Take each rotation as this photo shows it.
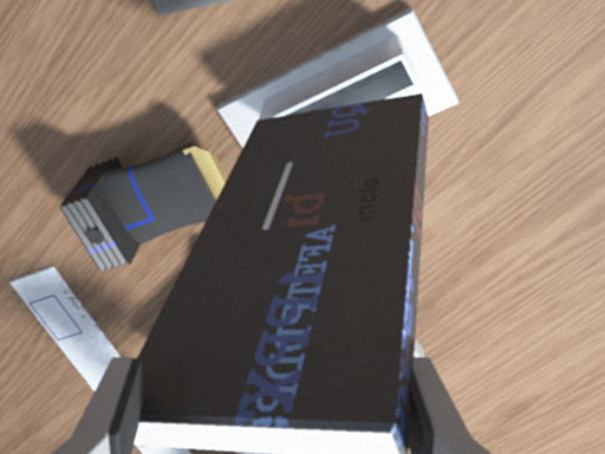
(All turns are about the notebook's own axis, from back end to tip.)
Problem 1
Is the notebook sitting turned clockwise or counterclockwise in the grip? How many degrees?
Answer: Counterclockwise, 19°
